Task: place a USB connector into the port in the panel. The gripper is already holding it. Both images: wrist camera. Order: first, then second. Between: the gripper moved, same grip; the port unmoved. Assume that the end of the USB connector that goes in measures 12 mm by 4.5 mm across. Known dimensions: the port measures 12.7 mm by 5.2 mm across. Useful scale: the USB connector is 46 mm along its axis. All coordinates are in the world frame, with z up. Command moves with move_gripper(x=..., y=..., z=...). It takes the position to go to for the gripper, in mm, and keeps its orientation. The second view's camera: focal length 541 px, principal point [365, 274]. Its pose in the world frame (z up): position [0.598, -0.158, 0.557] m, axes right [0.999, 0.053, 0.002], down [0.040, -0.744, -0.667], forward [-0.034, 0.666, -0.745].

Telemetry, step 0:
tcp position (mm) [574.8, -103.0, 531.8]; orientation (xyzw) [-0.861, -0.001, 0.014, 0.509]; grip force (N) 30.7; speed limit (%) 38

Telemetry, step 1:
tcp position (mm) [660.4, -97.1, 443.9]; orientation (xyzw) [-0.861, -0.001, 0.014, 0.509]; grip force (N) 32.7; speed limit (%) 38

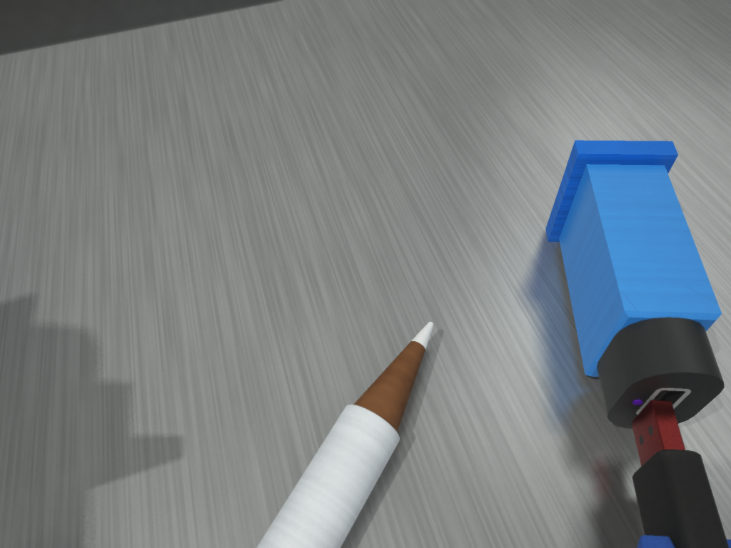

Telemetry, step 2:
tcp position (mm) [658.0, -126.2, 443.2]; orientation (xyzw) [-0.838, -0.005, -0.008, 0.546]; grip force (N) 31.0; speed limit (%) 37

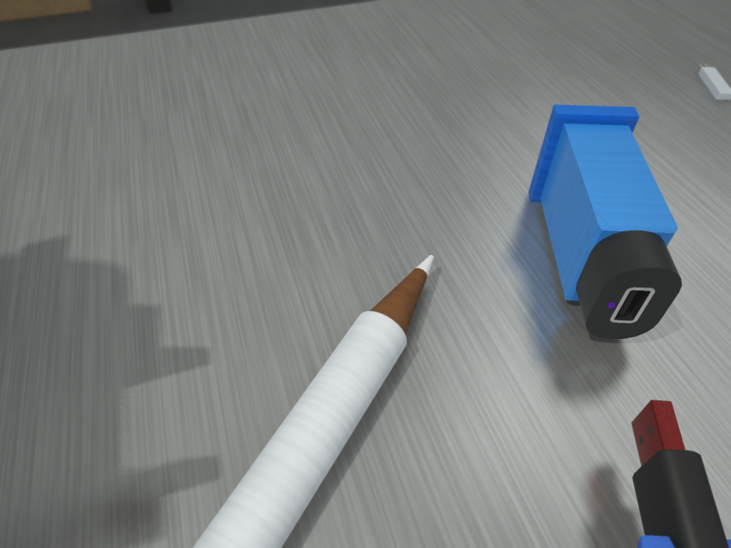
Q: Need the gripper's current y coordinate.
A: -126.2 mm
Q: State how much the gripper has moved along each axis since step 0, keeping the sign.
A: [83.2, -23.2, -88.6]
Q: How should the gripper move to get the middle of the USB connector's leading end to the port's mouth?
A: move_gripper(x=662.0, y=-95.7, z=443.5)
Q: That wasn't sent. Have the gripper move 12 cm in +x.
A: move_gripper(x=778.0, y=-126.2, z=443.2)
